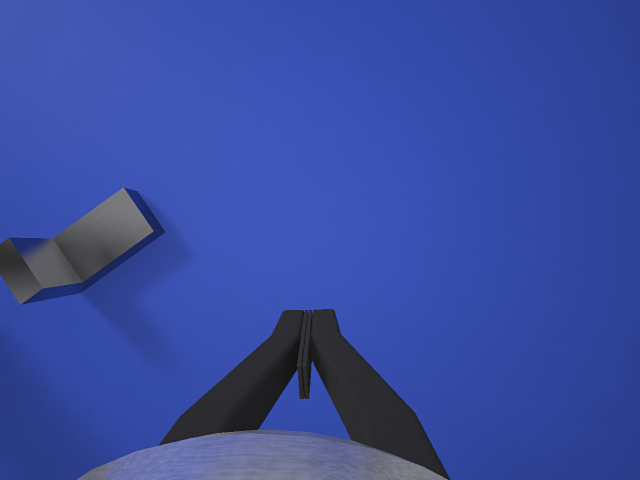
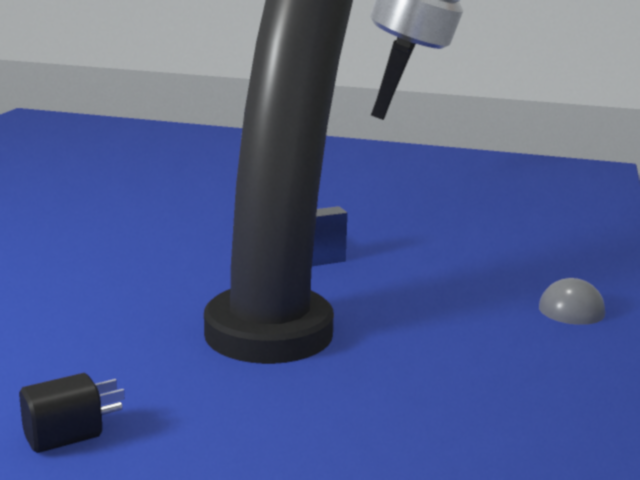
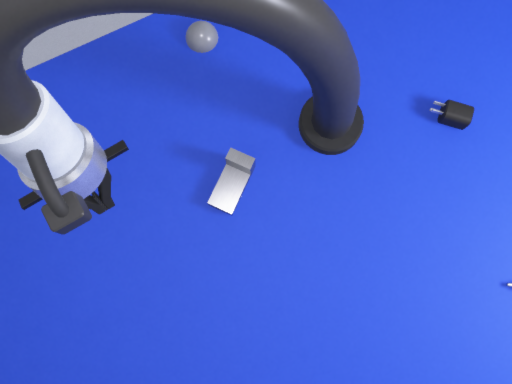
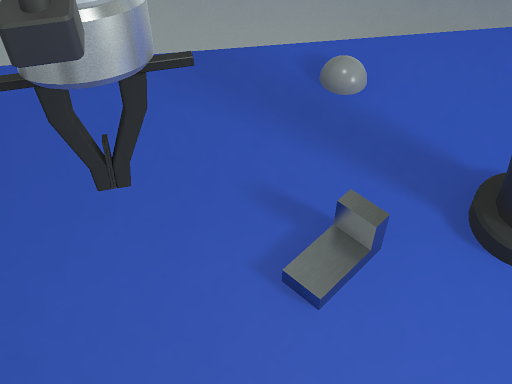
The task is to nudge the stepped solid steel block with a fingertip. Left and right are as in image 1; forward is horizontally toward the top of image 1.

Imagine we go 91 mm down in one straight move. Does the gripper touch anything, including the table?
Yes.
